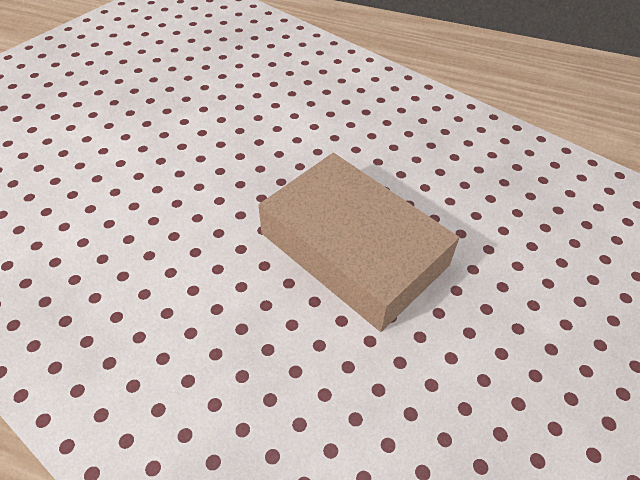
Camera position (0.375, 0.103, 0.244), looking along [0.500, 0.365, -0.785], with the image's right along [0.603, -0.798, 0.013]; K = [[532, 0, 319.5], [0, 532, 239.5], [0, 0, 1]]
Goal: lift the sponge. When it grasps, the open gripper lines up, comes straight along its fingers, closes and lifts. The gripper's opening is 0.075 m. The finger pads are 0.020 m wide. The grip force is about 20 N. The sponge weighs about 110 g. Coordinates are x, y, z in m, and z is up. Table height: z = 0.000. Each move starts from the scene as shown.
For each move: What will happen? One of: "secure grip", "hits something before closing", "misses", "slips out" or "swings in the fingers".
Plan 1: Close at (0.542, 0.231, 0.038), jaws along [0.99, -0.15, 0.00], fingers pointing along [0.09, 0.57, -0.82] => misses
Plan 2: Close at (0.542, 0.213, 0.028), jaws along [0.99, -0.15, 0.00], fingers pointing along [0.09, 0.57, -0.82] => secure grip
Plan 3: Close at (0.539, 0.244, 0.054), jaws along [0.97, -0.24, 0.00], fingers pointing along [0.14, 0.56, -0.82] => misses
